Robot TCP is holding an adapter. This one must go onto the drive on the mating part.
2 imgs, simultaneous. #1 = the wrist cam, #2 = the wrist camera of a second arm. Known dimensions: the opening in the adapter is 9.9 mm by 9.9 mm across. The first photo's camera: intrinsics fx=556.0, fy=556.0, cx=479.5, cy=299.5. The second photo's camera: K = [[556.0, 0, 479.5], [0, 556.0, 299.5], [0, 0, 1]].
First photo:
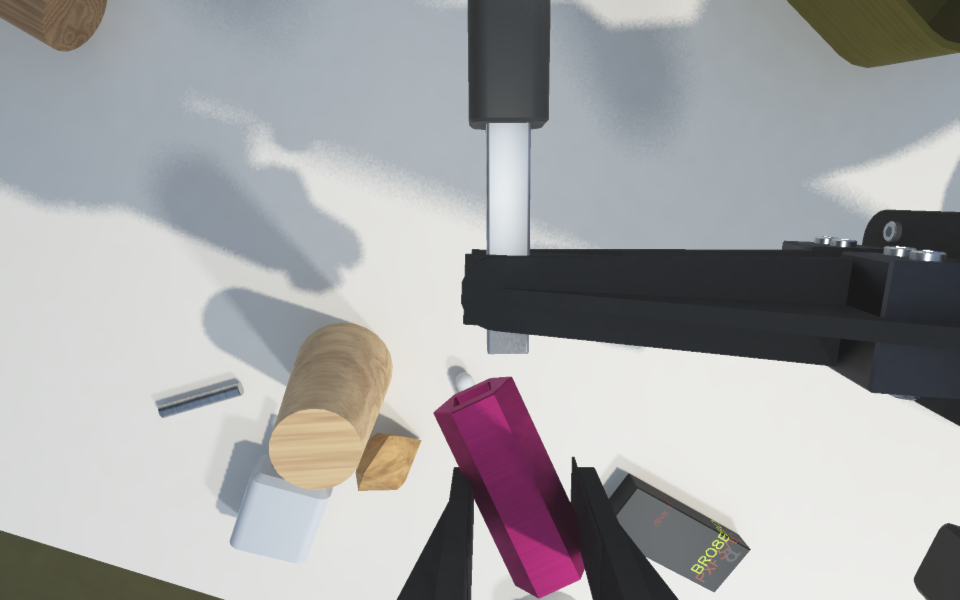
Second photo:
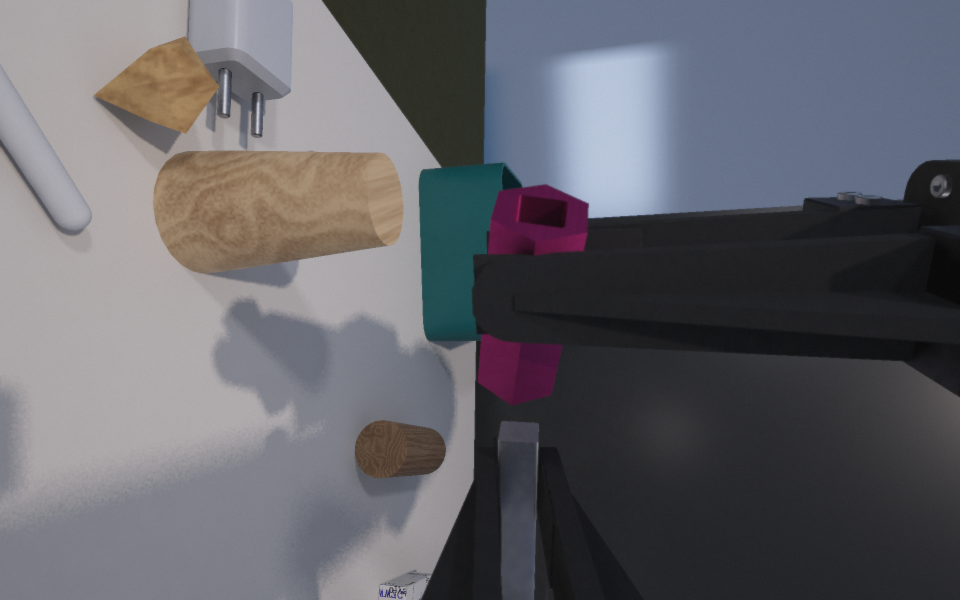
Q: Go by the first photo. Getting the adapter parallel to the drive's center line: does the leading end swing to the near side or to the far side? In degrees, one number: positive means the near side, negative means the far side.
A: 6.4
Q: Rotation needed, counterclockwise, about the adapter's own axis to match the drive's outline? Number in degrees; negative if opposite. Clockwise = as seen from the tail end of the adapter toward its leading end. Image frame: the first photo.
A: 2.3
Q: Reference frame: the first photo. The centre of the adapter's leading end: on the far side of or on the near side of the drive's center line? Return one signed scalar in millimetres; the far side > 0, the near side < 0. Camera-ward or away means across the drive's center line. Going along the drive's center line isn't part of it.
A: 1
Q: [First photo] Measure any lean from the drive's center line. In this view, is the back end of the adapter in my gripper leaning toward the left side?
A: No
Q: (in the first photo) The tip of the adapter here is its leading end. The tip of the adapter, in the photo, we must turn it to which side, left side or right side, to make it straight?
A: right
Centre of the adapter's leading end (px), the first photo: (472, 394)
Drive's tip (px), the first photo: (507, 348)
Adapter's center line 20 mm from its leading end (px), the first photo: (506, 467)
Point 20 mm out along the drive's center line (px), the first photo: (506, 427)
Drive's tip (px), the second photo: (519, 431)
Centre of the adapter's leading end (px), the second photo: (516, 373)
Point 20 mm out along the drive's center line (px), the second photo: (520, 355)
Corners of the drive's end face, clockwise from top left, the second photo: (501, 420), (539, 423), (538, 443), (497, 440)
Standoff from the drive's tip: 12 mm
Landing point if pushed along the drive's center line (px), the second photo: (516, 414)
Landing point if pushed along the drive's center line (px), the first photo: (471, 347)
